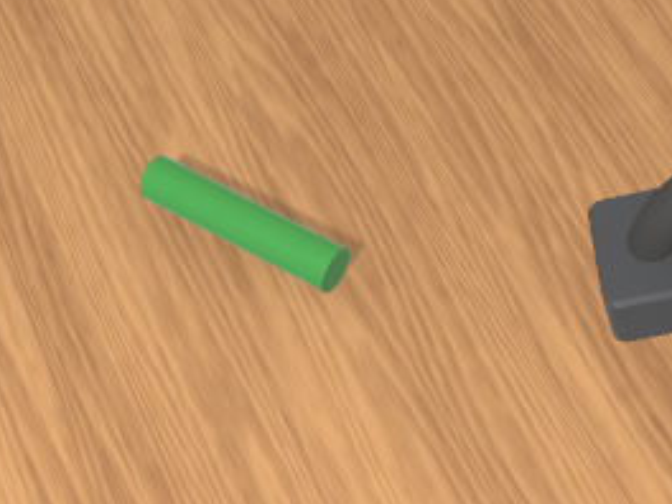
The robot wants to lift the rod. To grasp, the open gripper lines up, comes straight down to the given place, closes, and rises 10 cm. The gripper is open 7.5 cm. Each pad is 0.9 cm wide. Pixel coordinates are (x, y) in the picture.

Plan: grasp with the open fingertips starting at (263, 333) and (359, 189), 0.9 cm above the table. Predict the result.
It's held firmly, and lifts cleanly.
